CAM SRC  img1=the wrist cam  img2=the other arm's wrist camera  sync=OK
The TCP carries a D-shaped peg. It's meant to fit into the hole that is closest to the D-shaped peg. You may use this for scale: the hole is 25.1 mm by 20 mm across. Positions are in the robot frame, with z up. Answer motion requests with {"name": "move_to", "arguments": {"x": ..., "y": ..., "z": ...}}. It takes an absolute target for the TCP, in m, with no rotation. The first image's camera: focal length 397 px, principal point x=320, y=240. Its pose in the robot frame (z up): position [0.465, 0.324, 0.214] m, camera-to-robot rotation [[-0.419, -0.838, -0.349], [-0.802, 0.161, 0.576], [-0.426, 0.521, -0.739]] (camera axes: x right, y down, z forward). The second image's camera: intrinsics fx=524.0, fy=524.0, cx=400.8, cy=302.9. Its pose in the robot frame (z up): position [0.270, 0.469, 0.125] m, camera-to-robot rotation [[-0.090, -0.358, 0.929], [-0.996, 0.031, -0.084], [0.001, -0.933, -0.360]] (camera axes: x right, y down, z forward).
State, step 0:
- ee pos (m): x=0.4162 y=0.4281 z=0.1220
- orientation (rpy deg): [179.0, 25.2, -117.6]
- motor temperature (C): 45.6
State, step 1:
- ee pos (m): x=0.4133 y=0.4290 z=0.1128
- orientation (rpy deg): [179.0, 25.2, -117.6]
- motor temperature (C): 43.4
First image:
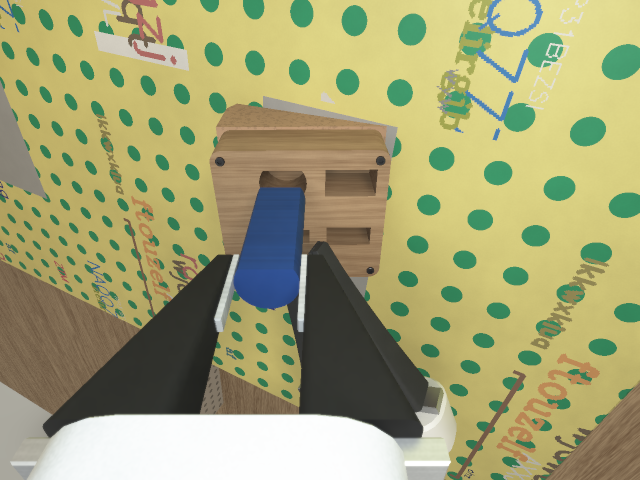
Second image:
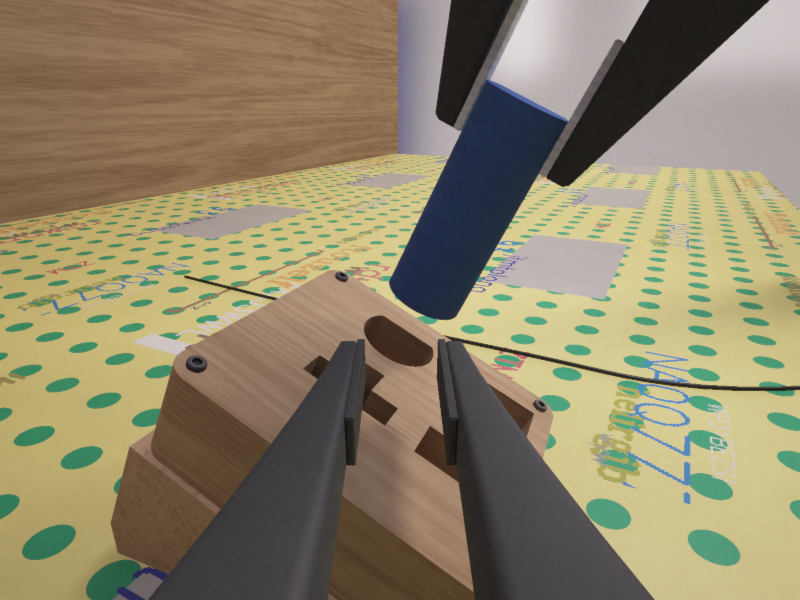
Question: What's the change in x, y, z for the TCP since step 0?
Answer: x=-0.0029 y=0.0009 z=-0.0092
